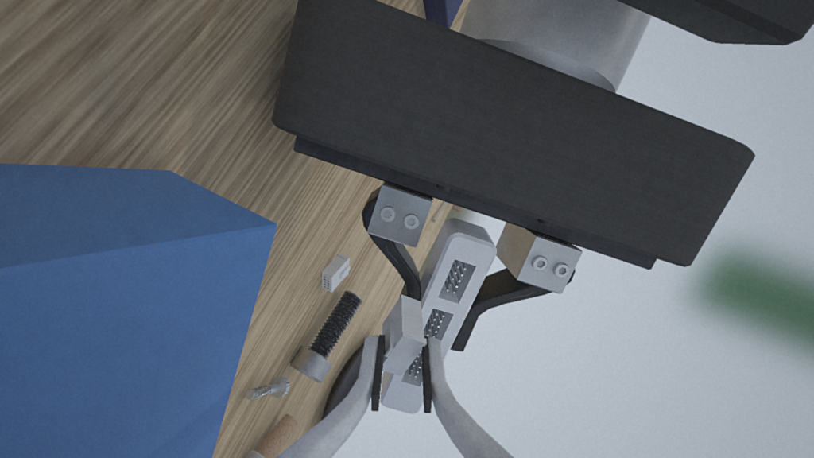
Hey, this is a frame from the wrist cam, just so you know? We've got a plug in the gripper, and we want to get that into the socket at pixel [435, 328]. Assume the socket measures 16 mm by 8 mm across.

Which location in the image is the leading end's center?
[401, 312]
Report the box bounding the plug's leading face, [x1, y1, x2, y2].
[382, 293, 420, 329]
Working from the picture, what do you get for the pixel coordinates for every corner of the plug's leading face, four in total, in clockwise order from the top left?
[401, 293], [420, 301], [401, 329], [382, 323]
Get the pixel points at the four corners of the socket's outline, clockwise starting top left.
[433, 308], [453, 314], [438, 347], [418, 341]
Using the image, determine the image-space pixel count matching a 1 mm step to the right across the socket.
2.7
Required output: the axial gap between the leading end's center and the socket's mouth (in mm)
2.7 mm
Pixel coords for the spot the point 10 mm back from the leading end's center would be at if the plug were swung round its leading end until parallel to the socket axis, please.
[400, 329]
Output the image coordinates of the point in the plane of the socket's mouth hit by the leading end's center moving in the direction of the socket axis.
[401, 307]
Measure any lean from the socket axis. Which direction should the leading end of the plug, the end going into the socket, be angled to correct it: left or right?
right
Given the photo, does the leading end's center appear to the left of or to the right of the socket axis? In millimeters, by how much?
Left, 12.3 mm
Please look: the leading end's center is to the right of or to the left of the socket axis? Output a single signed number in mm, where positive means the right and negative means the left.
-12.3
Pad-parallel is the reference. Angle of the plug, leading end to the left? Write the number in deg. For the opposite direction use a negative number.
2.5
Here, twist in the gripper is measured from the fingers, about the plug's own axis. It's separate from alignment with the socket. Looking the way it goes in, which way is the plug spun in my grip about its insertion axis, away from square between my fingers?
Clockwise
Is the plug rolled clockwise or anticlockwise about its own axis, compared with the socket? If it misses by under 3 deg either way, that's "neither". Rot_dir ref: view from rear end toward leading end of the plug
Clockwise
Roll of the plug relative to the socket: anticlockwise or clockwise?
Clockwise
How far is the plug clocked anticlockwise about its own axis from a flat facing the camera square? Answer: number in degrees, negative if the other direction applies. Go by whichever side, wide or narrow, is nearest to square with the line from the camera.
-27.3
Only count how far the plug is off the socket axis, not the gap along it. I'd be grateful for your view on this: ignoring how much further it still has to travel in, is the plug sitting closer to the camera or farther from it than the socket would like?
closer
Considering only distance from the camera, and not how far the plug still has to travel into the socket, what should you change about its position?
Move it farther from the camera
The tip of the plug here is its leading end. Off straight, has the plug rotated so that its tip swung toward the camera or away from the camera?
Toward the camera
